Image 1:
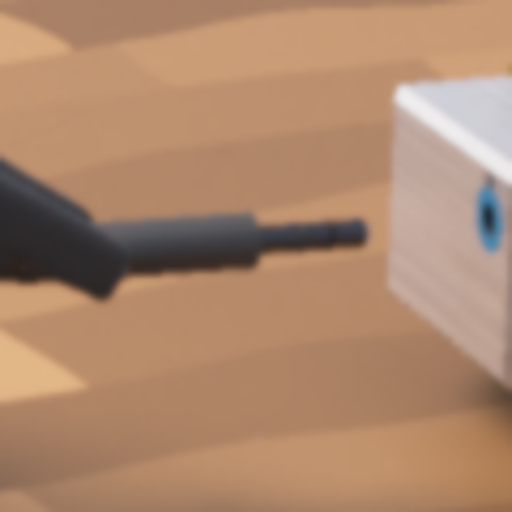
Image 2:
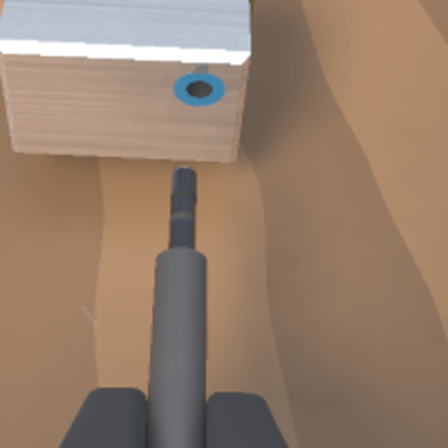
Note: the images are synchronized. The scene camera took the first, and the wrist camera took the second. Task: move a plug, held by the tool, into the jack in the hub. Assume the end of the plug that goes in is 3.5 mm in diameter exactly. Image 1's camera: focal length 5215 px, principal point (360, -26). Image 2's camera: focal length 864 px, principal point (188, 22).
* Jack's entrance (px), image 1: (489, 219)
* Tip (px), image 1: (366, 233)
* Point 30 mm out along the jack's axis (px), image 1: (244, 242)
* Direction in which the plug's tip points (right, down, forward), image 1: [0.92, -0.04, 0.38]
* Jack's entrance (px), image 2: (199, 89)
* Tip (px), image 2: (184, 172)
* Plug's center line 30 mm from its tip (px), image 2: (177, 387)
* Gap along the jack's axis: 14.5 mm
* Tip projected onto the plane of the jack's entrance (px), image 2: (187, 92)
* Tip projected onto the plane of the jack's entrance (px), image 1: (482, 222)
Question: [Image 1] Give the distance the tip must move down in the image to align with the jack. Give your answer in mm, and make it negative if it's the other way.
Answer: -0.2
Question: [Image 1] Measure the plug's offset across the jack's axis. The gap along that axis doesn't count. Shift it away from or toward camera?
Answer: Toward
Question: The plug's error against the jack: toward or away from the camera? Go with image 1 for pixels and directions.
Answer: Away
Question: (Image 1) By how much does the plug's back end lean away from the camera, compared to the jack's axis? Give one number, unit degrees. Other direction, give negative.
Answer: 0
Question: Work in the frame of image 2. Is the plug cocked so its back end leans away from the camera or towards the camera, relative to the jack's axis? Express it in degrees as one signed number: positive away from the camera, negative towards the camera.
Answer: -1
